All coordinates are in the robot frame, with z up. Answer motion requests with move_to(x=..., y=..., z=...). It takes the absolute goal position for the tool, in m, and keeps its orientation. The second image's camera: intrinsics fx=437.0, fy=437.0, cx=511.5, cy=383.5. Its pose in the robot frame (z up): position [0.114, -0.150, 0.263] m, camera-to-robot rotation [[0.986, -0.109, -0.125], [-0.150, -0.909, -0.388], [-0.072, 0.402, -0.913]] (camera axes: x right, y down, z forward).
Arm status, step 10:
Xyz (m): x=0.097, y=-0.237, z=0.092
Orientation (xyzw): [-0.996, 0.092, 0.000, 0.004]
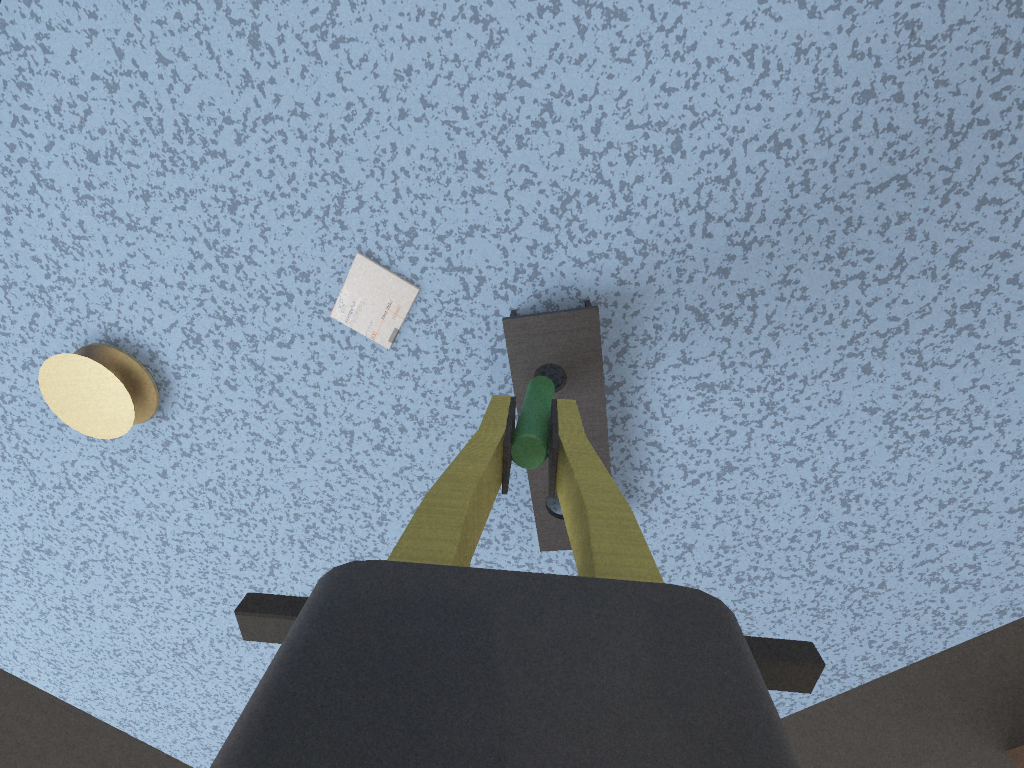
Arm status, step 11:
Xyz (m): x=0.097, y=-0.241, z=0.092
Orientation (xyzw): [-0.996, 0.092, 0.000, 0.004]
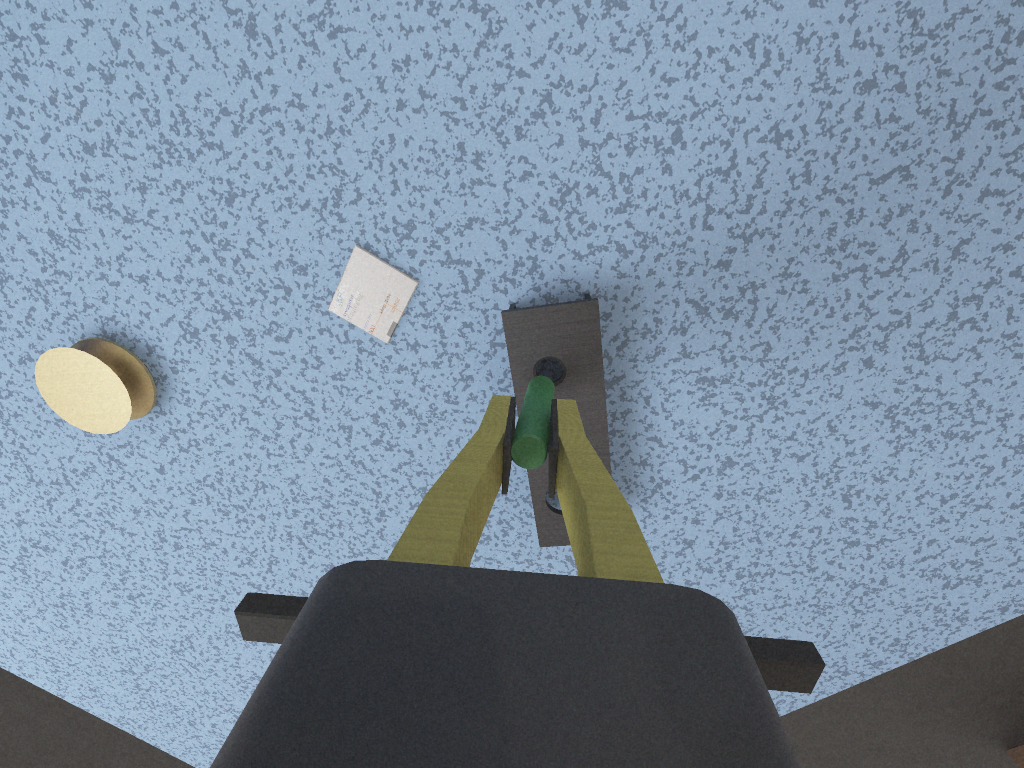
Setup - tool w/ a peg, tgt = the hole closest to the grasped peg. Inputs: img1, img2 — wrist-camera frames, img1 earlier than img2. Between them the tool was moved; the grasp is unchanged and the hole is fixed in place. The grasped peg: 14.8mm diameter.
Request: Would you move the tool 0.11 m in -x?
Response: move_to(x=-0.013, y=-0.241, z=0.092)
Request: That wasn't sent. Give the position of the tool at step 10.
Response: x=0.097, y=-0.237, z=0.092
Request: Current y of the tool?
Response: -0.241 m
